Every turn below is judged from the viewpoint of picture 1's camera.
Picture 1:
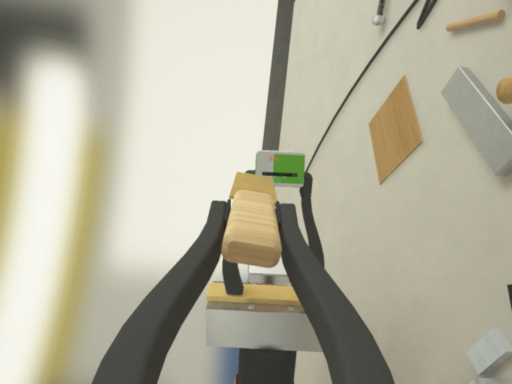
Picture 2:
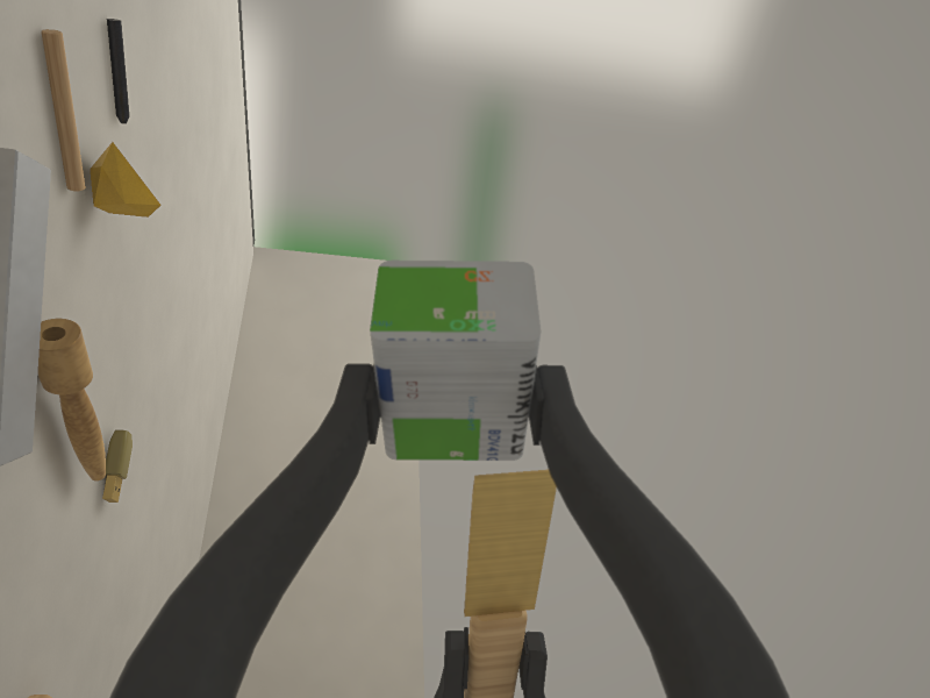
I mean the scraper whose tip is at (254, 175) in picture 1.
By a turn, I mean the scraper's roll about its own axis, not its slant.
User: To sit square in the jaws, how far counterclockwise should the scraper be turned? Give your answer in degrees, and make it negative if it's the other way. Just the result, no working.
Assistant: 8
